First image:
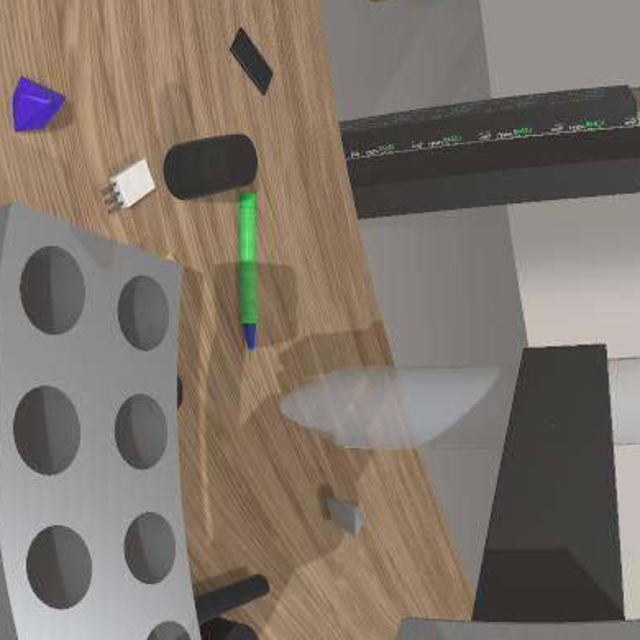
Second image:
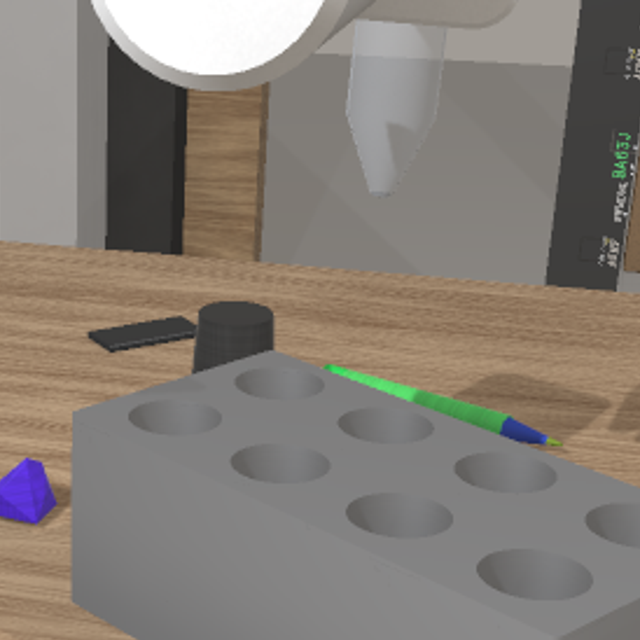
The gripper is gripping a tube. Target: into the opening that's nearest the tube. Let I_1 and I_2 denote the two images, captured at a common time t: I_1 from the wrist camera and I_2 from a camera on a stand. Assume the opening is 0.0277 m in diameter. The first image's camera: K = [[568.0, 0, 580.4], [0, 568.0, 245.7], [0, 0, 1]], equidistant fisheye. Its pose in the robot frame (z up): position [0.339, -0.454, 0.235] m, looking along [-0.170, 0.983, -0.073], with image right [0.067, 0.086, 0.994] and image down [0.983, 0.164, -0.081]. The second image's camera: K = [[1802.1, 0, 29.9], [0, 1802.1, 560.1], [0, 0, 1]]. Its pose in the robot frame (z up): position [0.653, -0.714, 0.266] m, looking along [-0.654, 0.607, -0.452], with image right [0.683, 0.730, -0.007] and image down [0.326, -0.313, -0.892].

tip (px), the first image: [284, 405]
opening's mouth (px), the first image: [142, 432]
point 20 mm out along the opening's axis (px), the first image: [177, 437]
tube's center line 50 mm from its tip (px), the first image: [433, 408]
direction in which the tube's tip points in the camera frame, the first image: [-1.00, 0.06, 0.03]
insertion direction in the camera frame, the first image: [-0.99, 0.08, 0.07]
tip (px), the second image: [381, 194]
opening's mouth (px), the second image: [385, 425]
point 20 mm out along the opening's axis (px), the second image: [391, 360]
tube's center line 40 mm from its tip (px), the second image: [398, 48]
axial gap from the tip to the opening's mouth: 64.7 mm
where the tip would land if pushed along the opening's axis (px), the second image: [363, 408]
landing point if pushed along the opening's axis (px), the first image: [150, 396]

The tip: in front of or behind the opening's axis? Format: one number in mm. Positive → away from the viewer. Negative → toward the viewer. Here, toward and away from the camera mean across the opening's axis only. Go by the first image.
4.1

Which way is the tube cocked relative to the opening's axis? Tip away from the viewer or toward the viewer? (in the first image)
toward

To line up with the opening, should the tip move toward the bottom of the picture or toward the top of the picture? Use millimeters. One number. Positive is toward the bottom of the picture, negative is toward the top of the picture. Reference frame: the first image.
13.4

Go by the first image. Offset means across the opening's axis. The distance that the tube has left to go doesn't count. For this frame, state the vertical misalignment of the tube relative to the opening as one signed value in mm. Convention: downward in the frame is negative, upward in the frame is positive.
+13.4 mm
